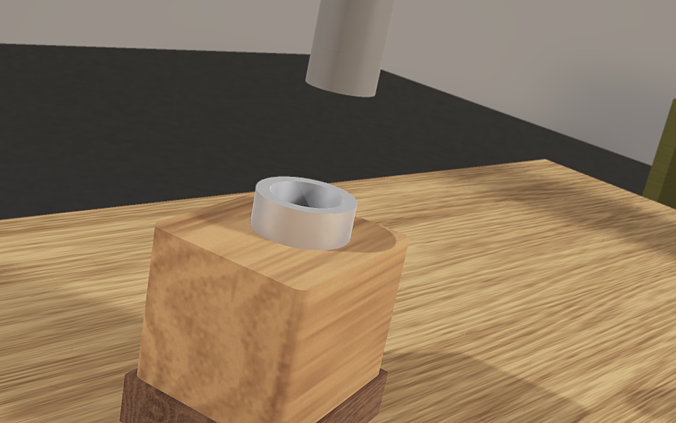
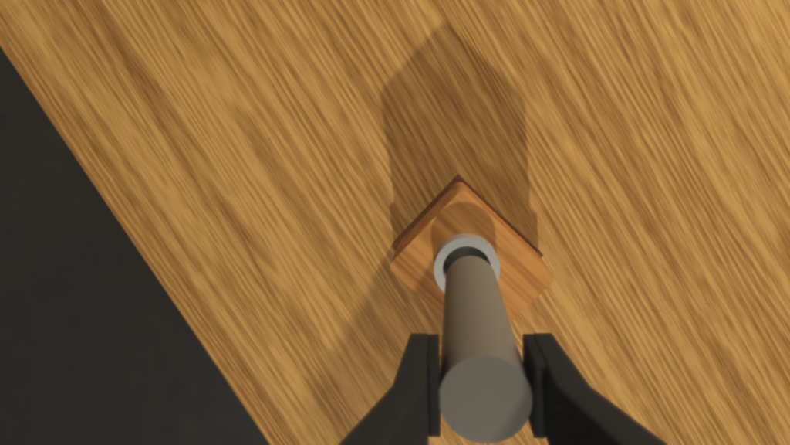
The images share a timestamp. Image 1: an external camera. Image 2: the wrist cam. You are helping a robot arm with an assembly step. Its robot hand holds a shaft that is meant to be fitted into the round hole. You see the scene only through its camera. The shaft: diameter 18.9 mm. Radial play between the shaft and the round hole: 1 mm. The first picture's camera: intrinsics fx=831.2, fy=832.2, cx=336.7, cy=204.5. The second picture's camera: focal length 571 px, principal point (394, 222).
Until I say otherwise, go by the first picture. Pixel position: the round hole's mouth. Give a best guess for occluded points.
(306, 194)
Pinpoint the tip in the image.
(340, 87)
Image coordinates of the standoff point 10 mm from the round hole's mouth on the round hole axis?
(313, 159)
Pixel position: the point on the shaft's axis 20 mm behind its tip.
(355, 11)
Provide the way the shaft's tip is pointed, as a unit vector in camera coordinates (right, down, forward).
[-0.20, 0.93, 0.30]
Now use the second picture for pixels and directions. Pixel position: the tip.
(470, 280)
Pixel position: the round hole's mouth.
(466, 270)
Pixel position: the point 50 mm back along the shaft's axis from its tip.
(475, 321)
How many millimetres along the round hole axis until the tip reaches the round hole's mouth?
30.7 mm
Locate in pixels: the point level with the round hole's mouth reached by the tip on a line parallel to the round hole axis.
(466, 261)
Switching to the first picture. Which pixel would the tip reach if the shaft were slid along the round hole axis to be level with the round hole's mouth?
(320, 195)
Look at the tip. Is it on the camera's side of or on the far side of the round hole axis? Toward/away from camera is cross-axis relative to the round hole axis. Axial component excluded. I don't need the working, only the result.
far side
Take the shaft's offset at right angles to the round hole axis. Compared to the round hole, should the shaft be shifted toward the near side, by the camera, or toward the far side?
Toward the near side, 0.9 mm.
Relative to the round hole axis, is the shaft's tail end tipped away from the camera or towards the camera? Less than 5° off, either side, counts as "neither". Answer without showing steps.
neither
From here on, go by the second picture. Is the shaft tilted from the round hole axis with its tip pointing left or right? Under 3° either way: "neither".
neither
